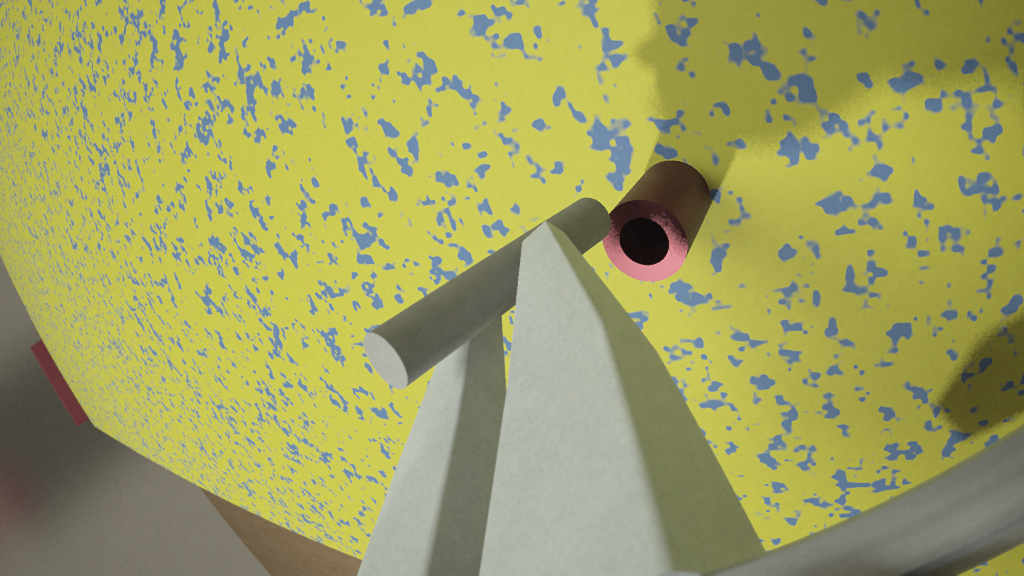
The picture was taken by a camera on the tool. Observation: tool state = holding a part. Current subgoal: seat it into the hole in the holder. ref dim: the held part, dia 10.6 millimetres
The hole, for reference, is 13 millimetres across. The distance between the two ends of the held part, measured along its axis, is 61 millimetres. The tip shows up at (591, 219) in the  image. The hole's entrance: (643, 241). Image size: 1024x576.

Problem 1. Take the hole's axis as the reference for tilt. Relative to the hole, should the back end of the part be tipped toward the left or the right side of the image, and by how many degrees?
Toward the right side, 10.9 degrees
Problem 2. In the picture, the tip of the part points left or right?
right
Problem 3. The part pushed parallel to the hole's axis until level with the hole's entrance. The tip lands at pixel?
(607, 201)
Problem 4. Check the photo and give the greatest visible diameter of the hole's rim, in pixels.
52 px
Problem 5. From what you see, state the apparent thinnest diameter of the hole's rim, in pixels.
45 px
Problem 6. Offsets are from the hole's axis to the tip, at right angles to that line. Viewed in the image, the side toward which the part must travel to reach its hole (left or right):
Right
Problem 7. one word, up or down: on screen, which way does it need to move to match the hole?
down
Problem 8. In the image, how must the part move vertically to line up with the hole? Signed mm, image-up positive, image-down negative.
-8.6 mm
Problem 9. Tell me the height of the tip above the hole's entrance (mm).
11.5 mm
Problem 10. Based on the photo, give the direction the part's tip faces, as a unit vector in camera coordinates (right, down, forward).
[0.63, -0.45, 0.64]
